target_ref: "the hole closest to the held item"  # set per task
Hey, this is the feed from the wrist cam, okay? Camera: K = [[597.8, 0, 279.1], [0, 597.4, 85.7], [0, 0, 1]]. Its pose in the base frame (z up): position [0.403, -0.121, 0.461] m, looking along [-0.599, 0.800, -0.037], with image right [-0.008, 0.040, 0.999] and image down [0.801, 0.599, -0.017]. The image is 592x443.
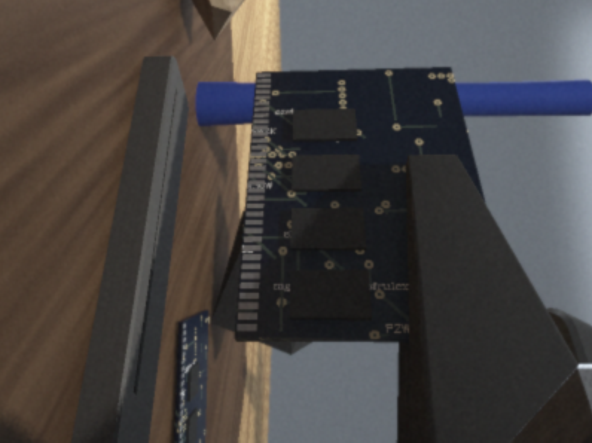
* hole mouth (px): (159, 218)
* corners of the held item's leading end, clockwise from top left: (255, 75), (256, 79), (235, 334), (234, 330)
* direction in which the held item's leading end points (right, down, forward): [-1.00, 0.02, 0.07]
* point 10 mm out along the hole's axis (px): (204, 217)
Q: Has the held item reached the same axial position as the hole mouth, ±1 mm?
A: no
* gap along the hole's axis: 20 mm
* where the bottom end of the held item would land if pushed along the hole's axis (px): (159, 183)
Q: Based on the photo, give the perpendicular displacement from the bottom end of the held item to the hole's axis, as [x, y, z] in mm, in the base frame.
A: [6.5, 4.0, 0.0]
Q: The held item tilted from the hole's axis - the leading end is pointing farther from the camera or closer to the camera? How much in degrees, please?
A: 1.7° farther
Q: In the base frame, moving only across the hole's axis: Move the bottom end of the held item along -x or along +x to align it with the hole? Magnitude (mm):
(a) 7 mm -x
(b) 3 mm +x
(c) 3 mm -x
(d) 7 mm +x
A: d
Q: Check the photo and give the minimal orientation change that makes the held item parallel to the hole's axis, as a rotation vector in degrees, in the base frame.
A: [-2, -1, 0]
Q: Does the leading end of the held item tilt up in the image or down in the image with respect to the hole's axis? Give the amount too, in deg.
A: 0.1° down
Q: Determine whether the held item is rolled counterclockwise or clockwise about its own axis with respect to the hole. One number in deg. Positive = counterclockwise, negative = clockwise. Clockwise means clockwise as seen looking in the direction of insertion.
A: -8.2
